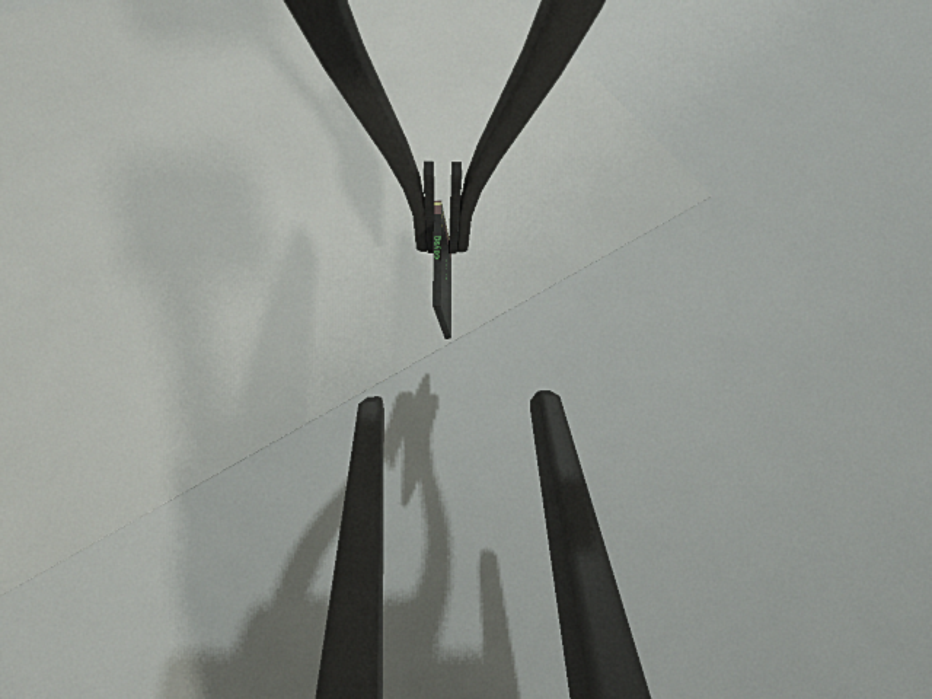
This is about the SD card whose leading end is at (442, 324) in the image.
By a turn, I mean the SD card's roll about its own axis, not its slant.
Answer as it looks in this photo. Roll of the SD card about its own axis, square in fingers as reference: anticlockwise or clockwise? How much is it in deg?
anticlockwise, 8 degrees
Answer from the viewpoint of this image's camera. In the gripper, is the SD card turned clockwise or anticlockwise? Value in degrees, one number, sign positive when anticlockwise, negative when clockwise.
8
